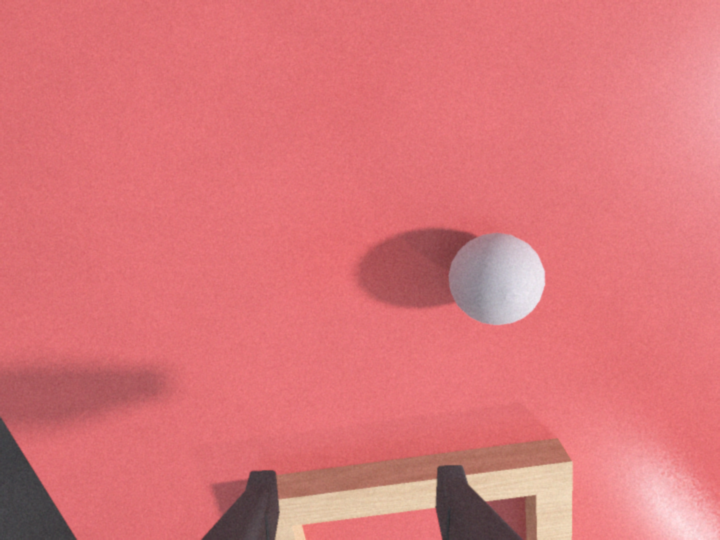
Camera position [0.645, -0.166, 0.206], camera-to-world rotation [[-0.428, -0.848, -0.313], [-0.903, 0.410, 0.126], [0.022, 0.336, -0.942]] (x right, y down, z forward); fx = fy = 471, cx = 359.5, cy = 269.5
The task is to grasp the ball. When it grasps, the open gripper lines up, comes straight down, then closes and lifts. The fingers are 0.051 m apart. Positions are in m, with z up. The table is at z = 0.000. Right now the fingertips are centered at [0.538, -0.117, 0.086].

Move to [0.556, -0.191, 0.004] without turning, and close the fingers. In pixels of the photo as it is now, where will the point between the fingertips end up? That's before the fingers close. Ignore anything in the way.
[483, 266]

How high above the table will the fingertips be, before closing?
0.004 m

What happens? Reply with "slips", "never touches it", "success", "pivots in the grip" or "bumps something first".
success

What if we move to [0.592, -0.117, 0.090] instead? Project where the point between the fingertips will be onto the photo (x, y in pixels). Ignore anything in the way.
[273, 364]

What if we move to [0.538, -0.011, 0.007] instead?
[167, 442]
